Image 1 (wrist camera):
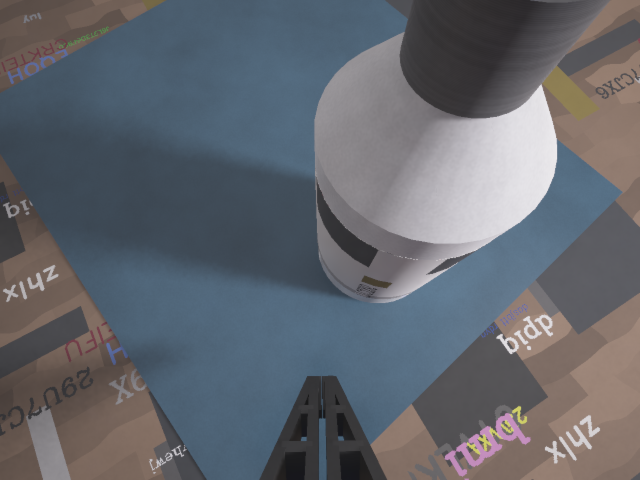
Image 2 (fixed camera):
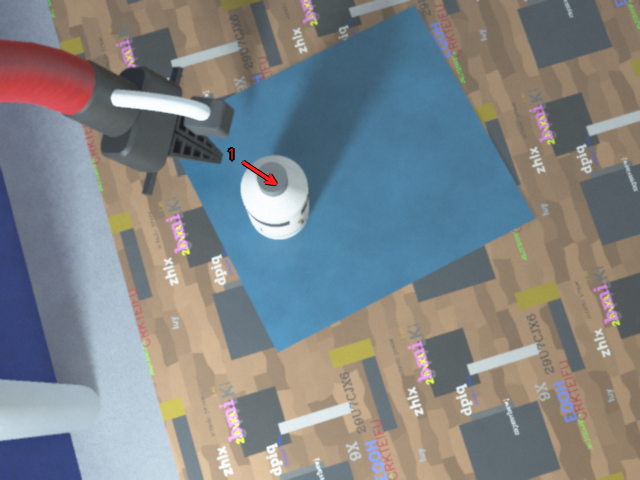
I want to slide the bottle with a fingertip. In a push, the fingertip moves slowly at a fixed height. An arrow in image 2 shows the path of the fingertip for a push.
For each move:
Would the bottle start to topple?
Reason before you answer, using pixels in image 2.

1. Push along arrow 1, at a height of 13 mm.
Center of mass: (276, 197)
Path: (243, 162) to (274, 183)
The push is 13 mm up, and the edge of the base is 32 mm past the center of mass.
Tipping takes table friction over about 2.5, and most tables have less.
Answer: No.
